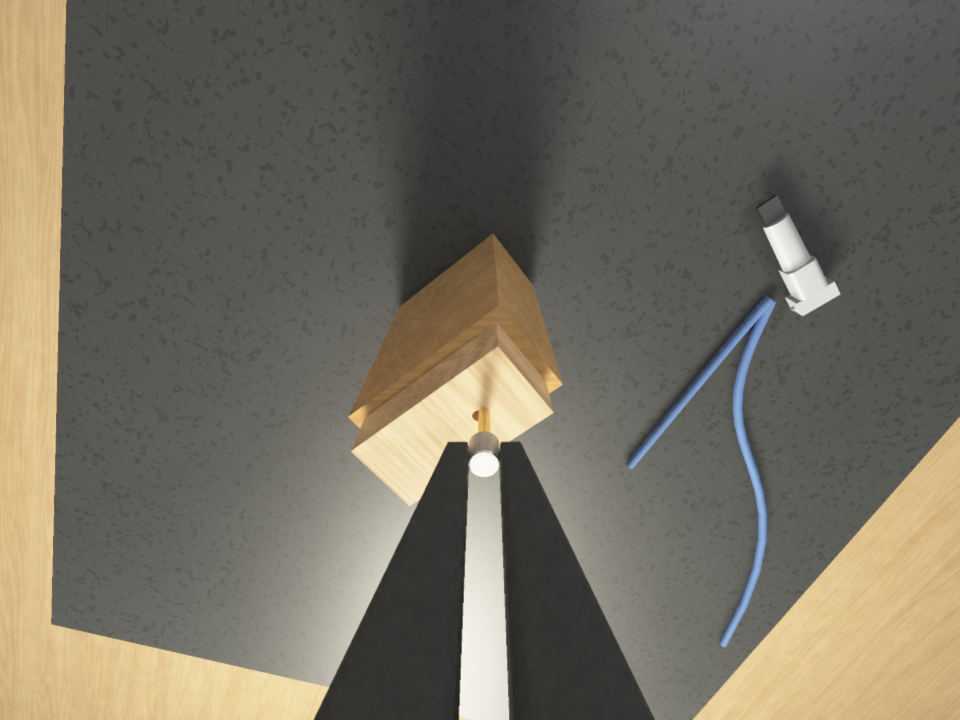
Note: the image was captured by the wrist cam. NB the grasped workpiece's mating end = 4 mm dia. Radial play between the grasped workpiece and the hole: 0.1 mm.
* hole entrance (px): [478, 415]
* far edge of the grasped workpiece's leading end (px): [484, 417]
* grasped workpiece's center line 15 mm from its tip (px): [484, 437]
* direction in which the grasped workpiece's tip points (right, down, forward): [0.00, -0.41, 0.91]
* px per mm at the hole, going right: 3.0
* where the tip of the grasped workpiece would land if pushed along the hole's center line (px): [484, 411]
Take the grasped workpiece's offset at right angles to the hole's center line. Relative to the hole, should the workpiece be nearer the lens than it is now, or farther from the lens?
Farther
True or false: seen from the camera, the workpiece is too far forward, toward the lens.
True
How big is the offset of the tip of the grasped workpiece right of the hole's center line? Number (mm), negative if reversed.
+1.9
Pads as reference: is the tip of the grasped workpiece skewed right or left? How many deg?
0°
